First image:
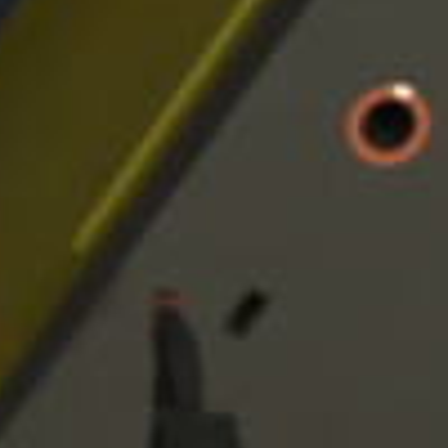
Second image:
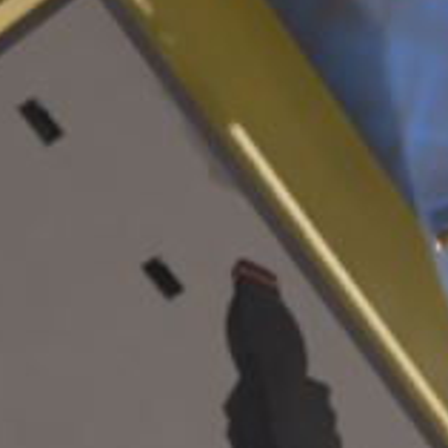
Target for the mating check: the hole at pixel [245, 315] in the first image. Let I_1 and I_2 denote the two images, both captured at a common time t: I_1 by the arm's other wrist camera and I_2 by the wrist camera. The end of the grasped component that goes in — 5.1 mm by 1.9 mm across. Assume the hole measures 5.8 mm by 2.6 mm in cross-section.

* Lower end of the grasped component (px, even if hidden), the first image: (161, 305)
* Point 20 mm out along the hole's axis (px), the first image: (265, 397)
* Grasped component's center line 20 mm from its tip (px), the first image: (176, 389)
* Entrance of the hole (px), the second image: (162, 278)
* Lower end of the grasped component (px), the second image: (252, 267)
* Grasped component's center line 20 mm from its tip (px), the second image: (265, 339)
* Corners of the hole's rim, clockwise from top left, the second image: (141, 266), (157, 255), (184, 289), (168, 301)
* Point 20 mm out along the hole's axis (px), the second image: (164, 345)
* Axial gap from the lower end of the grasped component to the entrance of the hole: 13.5 mm
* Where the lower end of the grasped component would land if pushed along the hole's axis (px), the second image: (246, 225)
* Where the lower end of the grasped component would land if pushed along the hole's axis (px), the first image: (152, 253)
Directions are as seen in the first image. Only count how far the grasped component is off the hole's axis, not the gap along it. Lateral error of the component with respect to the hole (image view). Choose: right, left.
Left
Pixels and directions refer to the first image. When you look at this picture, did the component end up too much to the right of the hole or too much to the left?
left
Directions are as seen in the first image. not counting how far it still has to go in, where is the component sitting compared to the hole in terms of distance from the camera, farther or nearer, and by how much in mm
nearer, 9.5 mm
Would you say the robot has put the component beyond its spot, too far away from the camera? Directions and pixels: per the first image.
No
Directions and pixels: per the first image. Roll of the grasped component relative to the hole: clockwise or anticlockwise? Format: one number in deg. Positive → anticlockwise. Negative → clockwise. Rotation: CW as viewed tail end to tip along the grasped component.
28
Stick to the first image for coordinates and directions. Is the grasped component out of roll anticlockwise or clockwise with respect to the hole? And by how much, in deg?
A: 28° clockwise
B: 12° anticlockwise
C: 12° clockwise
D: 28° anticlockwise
D
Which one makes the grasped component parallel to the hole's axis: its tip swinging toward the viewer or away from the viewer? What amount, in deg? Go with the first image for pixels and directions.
1° toward
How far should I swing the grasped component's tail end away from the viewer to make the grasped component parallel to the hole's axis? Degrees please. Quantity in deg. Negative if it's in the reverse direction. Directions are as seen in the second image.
-1
